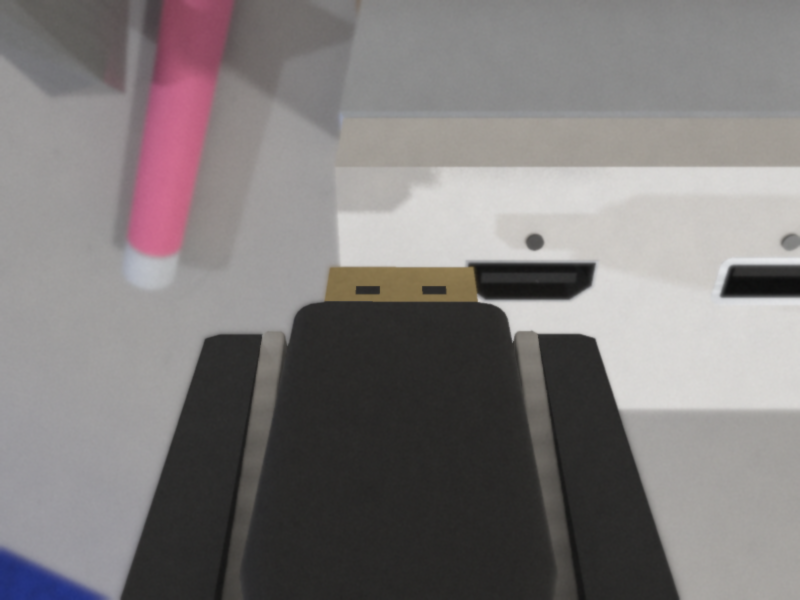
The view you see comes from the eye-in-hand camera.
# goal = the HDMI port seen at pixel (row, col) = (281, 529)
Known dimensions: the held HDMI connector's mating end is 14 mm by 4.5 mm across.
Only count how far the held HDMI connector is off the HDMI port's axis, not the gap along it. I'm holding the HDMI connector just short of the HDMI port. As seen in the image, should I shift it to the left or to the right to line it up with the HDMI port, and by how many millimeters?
To the right, 14 mm
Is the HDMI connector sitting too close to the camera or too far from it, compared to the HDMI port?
Too close
